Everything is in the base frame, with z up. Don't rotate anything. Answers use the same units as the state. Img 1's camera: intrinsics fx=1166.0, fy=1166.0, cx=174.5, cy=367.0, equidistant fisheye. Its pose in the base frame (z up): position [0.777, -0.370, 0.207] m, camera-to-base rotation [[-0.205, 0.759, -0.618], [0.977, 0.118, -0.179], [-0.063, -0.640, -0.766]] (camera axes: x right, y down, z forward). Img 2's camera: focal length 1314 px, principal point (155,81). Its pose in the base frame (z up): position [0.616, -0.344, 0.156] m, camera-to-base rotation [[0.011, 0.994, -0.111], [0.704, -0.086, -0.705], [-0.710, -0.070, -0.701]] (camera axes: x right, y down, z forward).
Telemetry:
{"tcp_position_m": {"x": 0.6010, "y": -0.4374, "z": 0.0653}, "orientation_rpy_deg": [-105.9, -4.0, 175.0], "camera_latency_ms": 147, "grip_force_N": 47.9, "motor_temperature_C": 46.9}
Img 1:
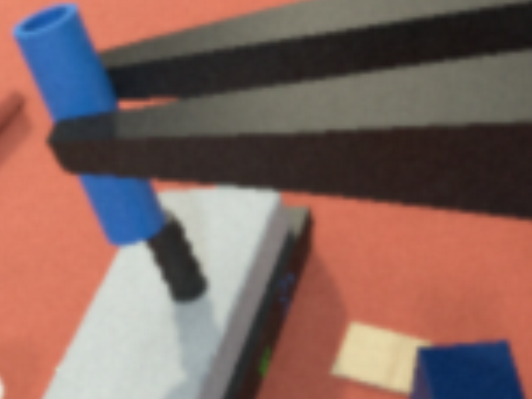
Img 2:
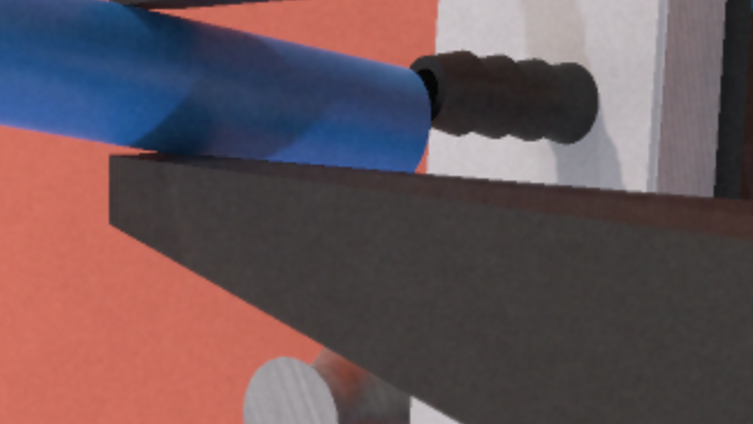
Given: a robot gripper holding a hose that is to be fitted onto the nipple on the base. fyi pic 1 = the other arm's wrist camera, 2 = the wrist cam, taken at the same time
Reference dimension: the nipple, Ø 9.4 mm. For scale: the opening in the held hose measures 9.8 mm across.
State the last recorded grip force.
47.9 N
